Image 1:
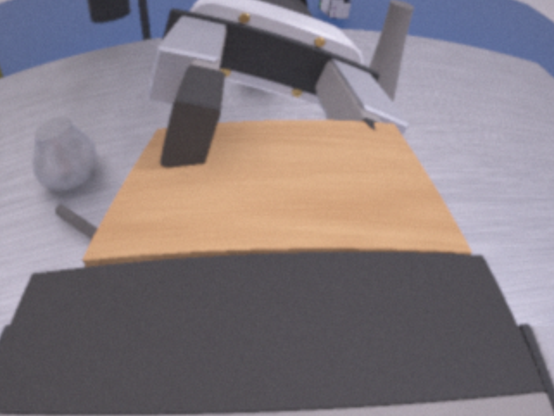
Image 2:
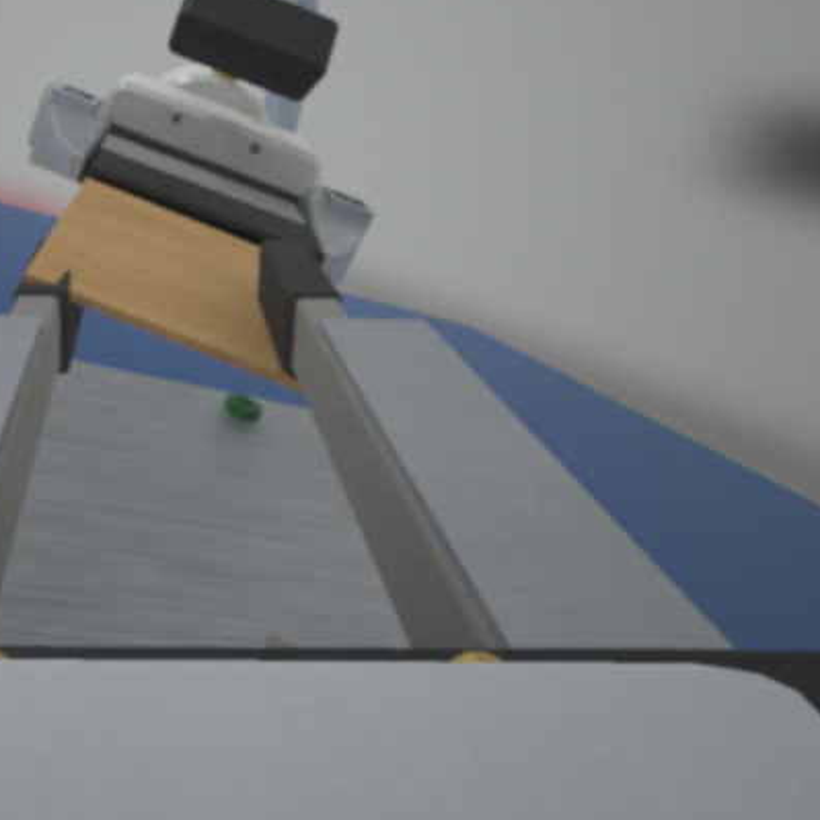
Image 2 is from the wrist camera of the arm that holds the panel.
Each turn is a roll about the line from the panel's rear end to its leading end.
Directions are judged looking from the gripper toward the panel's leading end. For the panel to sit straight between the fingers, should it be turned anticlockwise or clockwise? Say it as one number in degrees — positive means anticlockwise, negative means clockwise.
+20.9

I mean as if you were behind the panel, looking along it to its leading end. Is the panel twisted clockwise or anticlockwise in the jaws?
clockwise

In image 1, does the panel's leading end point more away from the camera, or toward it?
toward
